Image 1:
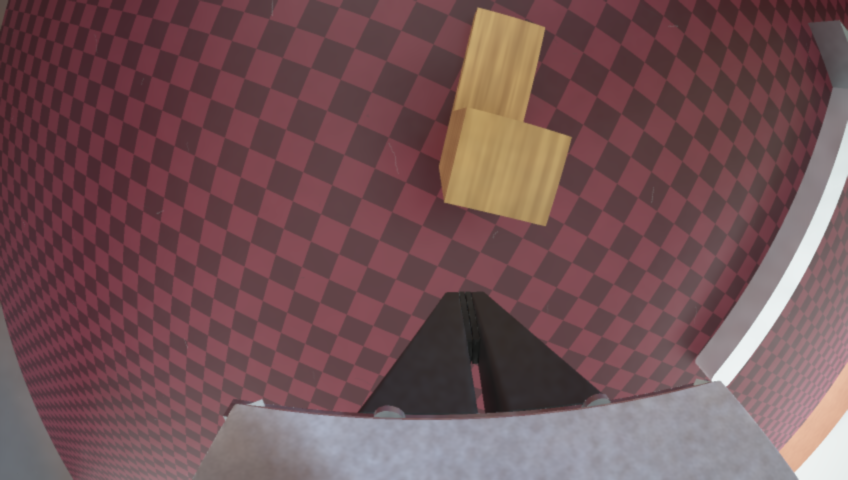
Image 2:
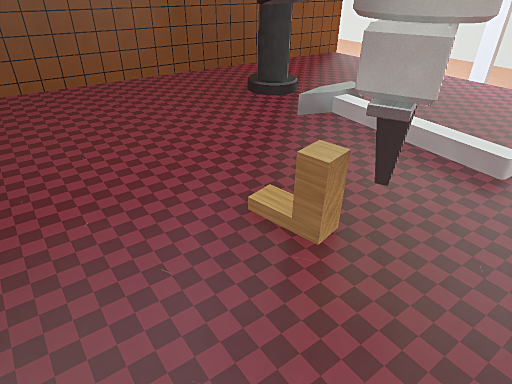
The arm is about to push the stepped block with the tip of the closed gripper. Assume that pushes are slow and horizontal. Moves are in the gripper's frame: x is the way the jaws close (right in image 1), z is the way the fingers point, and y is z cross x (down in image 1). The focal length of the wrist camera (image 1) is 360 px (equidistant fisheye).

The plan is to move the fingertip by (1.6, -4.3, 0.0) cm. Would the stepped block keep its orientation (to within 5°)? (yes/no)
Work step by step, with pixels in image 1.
The push goes from (464, 301) to (522, 169).
In image 1, it goes mostly up.
The center of mass is at (491, 130). Projected to the push's height, it's at (511, 134).
The push's line passes right of the center of mass.
Pushing up, right of the center of mass, turns it counterclockwise.
Answer: no
